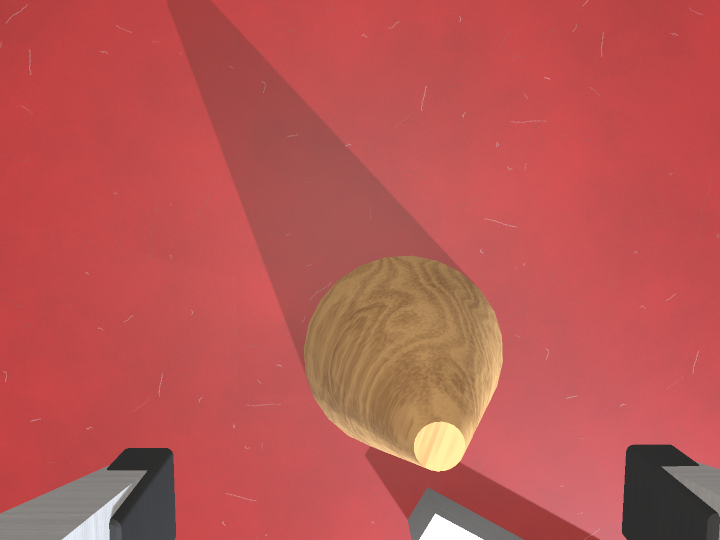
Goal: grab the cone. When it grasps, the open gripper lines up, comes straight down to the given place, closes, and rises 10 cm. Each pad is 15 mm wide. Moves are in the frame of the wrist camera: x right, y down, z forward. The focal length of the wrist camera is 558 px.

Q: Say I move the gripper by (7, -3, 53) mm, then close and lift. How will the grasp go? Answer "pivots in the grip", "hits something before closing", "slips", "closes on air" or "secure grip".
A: secure grip

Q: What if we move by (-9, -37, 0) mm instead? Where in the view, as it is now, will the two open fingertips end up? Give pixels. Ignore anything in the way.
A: (126, 295) and (574, 295)

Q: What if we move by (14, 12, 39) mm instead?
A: (281, 480) and (606, 477)

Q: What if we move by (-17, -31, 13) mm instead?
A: (116, 322) and (515, 321)

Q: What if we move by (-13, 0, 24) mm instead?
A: (151, 452) and (516, 449)

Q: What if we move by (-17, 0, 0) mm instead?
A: (86, 494) and (535, 490)
